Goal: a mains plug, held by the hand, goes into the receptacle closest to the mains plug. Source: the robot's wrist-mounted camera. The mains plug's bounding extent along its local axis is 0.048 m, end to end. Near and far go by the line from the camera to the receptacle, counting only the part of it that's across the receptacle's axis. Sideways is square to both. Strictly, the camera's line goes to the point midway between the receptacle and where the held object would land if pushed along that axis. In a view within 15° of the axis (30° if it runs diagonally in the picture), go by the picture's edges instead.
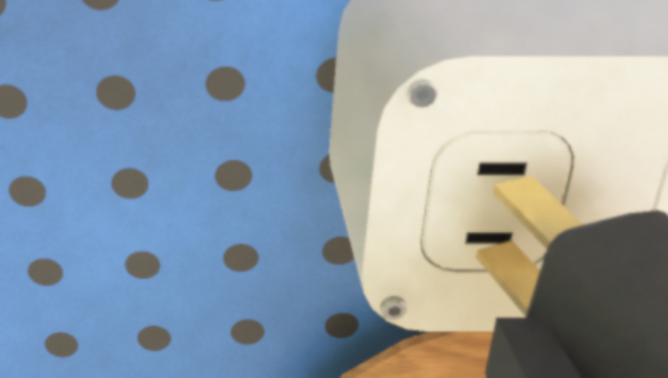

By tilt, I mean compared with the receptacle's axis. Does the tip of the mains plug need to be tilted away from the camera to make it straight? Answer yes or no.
yes
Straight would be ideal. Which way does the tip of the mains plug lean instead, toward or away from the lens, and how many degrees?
Toward the lens, 14°
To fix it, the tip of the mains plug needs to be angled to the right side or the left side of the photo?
It needs to be angled to the right side.
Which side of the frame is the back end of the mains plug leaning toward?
Right
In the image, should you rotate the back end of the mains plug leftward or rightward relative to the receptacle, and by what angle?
Leftward, 13°
